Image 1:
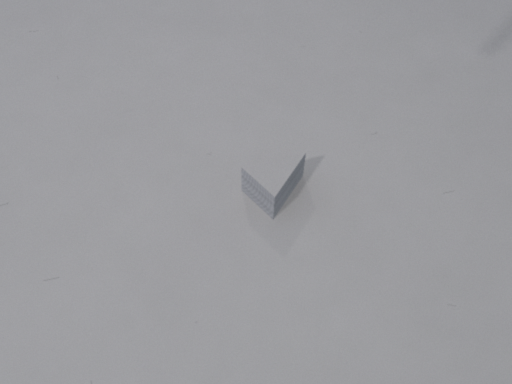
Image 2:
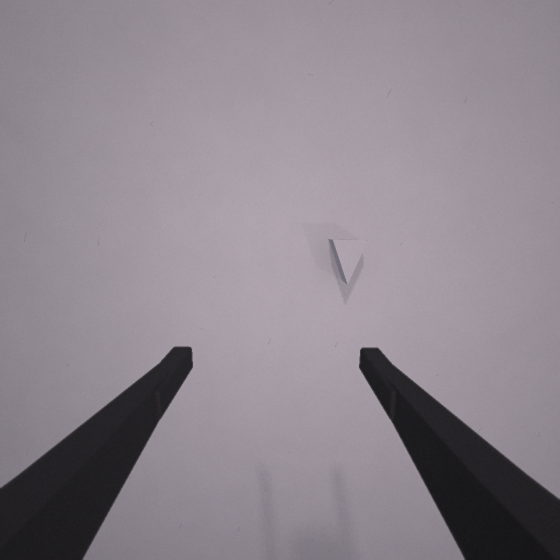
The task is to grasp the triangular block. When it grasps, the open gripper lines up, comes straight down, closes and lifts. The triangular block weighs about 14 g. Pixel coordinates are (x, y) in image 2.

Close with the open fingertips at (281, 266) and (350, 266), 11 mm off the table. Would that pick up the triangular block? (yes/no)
no
